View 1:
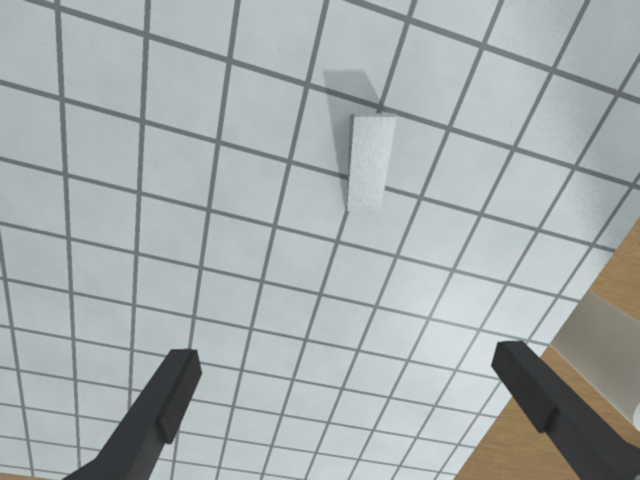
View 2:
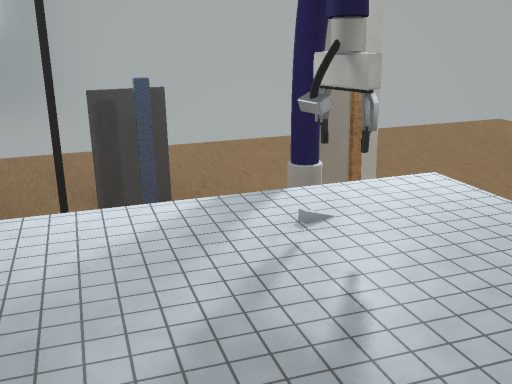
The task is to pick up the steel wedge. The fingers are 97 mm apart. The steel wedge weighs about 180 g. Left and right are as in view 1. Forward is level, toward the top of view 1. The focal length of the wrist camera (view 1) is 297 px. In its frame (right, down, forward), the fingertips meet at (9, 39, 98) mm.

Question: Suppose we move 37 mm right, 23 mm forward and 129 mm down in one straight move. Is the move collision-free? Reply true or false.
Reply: true
